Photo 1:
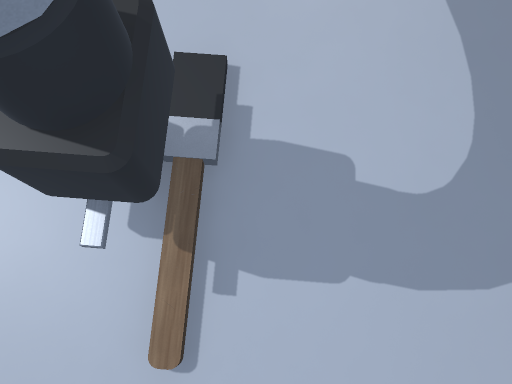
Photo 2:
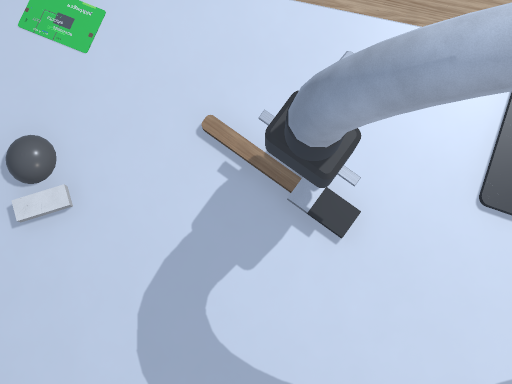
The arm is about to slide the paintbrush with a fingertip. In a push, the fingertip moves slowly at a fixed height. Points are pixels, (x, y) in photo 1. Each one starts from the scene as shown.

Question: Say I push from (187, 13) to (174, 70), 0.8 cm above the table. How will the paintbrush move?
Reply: It slides along with almost no turn.

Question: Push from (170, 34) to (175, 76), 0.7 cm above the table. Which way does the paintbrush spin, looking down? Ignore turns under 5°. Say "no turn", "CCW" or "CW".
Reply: no turn

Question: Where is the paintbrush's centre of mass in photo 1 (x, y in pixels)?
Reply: (187, 177)

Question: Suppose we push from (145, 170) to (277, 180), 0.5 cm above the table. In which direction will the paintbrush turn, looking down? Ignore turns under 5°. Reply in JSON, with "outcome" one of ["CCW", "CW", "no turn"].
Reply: {"outcome": "CW"}

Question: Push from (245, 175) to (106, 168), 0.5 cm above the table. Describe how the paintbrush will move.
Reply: It slides, and turns counterclockwise by about 30° (seen from above).

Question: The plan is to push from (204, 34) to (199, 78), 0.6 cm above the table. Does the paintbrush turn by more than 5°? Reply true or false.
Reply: false

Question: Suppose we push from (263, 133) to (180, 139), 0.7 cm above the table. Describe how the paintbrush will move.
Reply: It slides, and turns counterclockwise by about 15° (seen from above).

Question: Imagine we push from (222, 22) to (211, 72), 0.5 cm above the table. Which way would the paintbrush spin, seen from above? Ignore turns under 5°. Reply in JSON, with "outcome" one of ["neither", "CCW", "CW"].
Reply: {"outcome": "neither"}
